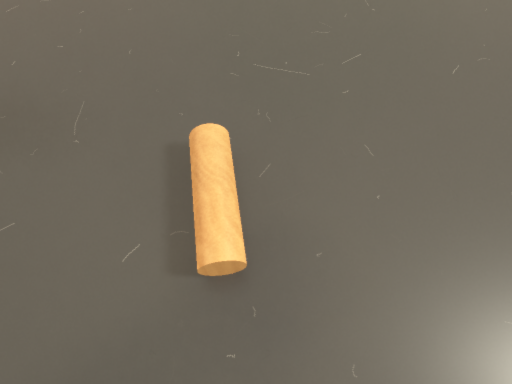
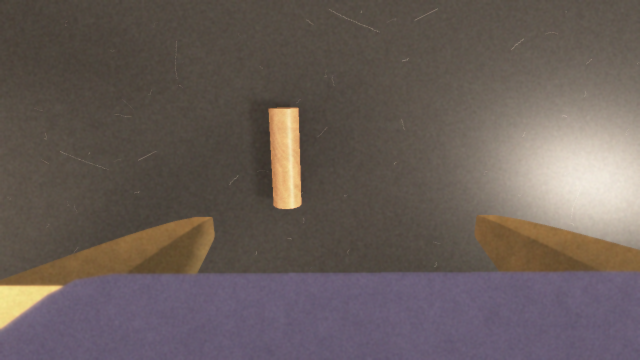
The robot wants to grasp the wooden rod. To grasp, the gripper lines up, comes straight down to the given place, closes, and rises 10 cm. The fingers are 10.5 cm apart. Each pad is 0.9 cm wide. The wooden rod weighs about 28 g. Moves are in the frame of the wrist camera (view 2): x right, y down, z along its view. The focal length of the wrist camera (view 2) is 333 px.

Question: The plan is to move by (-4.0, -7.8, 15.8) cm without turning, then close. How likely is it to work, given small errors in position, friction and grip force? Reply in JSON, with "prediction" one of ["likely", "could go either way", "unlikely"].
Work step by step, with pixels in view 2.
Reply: Open fingertips: (225, 112) and (345, 111)
Their height above the table: 1.2 cm
Way in: clear.
The fingers overlap it by 1.4 cm from their tips.
Width at the pads: 2.5 cm
Once gripped, the pads press on it head-on.
Weight: about 28 g
Center of mass: (285, 158), 4.2 cm horizontally from the middle of where it's gripped
The pads can hold that.
Answer: {"prediction": "likely"}

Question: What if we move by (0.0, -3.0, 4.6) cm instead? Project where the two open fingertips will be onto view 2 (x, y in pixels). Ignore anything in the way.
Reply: (240, 159) and (435, 157)

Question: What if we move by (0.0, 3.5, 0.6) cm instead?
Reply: (218, 309) and (469, 308)

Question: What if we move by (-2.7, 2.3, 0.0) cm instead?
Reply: (147, 284) and (408, 283)

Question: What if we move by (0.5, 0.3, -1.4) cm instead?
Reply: (214, 239) and (507, 237)

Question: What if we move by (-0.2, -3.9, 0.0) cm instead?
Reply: (209, 129) and (470, 127)

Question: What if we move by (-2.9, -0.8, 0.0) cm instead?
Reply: (142, 207) and (403, 205)

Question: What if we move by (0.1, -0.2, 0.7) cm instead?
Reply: (221, 219) and (469, 217)
